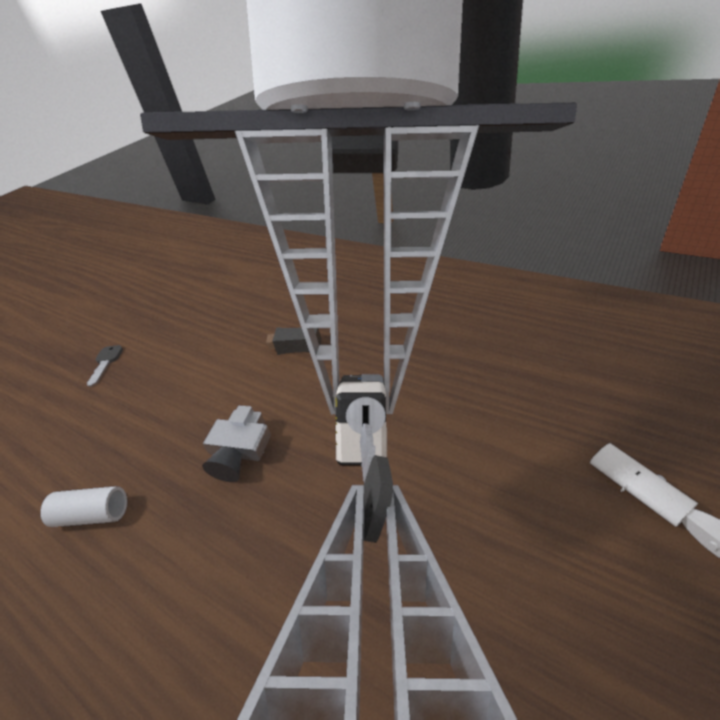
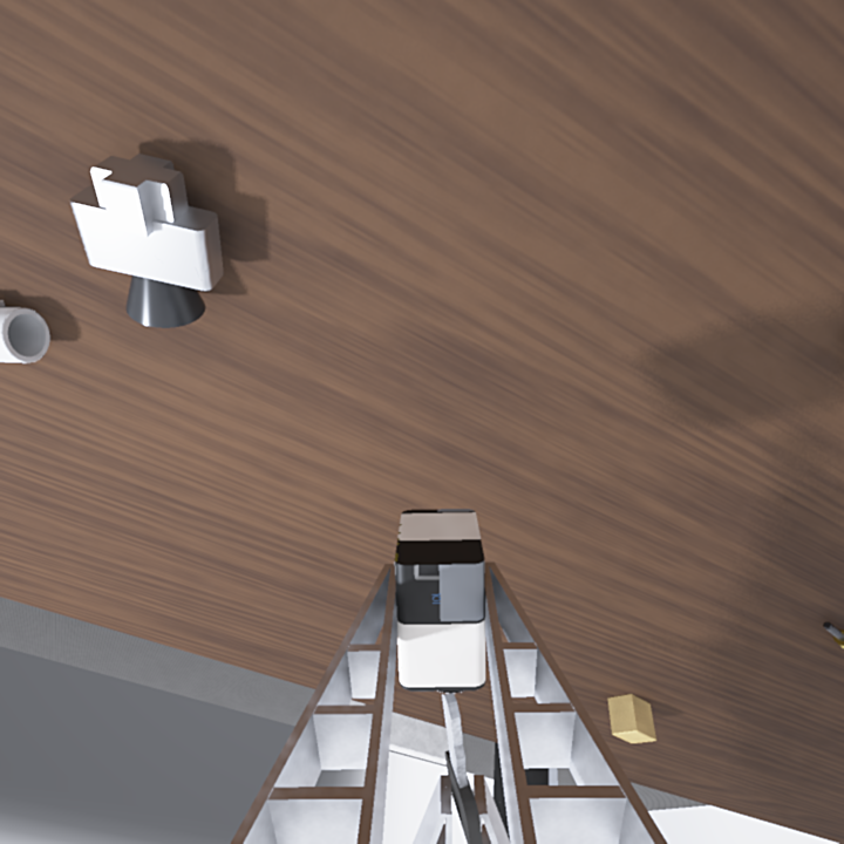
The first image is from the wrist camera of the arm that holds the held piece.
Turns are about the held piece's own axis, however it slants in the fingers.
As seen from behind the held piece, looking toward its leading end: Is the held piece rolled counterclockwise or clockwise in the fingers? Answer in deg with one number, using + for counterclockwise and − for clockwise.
-16
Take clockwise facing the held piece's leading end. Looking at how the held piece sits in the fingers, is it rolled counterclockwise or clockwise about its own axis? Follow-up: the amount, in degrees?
16° counterclockwise
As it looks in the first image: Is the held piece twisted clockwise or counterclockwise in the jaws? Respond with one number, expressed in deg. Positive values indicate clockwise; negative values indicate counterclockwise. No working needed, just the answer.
16
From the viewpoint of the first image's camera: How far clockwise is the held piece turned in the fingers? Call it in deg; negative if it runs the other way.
16
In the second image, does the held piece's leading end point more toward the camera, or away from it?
toward
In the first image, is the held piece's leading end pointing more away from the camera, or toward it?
away
